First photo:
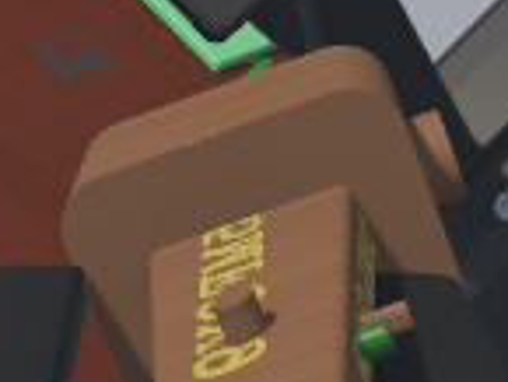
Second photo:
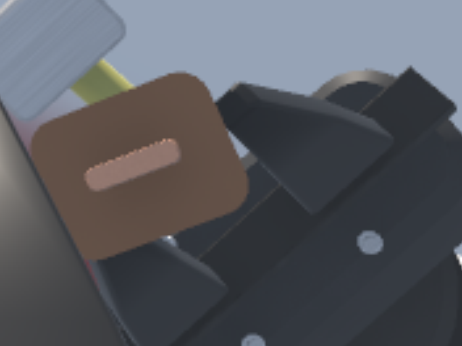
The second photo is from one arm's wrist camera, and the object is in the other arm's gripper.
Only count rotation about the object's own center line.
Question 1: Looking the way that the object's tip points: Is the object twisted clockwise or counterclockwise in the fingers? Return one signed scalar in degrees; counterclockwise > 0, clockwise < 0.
21
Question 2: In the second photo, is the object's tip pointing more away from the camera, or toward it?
toward
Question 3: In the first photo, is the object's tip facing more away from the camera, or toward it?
away
